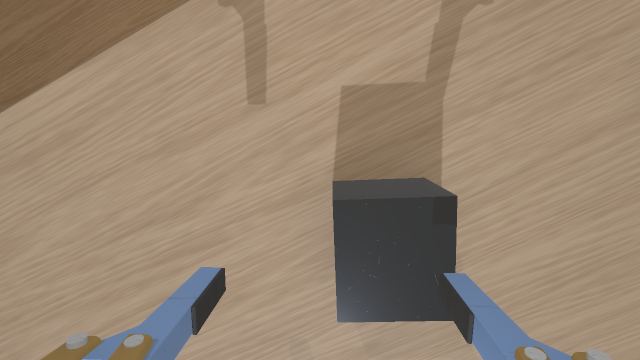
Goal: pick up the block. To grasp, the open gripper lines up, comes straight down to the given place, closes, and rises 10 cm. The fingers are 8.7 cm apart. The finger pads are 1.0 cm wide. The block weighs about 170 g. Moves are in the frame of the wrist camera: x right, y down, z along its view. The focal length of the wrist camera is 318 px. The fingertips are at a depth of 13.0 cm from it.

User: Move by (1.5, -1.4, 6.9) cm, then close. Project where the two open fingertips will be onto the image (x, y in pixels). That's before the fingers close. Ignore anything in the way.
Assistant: (281, 223) and (420, 226)

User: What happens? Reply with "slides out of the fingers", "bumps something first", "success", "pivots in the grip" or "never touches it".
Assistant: bumps something first

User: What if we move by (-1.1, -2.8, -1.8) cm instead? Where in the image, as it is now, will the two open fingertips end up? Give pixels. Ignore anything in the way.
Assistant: (180, 215) and (427, 220)

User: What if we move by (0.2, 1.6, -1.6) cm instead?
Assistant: (219, 337) and (461, 345)

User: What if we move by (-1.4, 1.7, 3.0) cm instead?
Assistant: (214, 293) and (387, 298)

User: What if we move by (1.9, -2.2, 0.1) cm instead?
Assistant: (272, 226) and (484, 230)

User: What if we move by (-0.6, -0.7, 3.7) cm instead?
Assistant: (234, 243) and (400, 247)

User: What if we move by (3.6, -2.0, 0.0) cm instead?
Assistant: (312, 230) and (527, 235)
